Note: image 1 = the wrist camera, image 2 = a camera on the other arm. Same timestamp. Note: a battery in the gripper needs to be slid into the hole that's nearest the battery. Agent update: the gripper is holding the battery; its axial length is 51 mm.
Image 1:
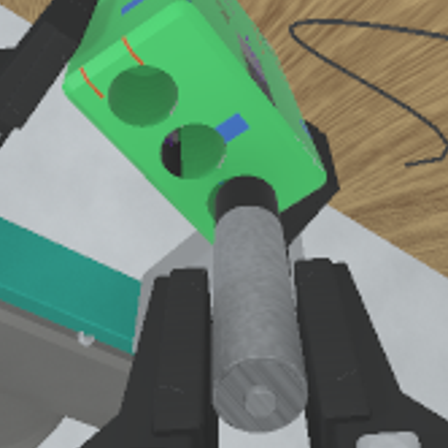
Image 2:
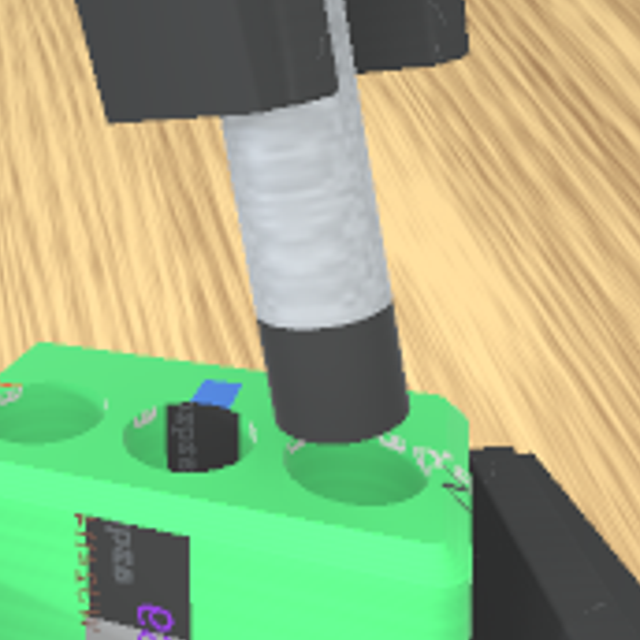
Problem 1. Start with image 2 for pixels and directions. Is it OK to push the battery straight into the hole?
No. Tilt the battery's rear end 10 degrees right, pivoting on its tip. Shift the battery 1 mm right and 3 mm closer to the camera. Then push it straight in.

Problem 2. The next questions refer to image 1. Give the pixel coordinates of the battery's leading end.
(246, 202)

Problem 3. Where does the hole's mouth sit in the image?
(238, 201)

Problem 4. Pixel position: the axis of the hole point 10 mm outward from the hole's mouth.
(244, 232)

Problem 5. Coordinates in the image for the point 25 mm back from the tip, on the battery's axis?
(251, 278)

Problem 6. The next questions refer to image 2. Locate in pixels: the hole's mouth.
(355, 462)

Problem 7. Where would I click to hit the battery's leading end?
(341, 412)

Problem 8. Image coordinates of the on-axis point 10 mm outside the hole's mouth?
(356, 370)

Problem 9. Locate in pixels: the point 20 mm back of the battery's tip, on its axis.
(310, 231)

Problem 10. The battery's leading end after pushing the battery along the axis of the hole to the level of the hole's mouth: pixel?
(341, 446)

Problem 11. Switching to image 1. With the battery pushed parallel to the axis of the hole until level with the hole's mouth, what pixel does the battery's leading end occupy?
(243, 191)

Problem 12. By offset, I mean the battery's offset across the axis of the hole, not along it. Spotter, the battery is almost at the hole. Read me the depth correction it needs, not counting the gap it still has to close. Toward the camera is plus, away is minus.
-3 mm

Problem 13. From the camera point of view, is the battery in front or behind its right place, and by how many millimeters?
In front, 3 mm
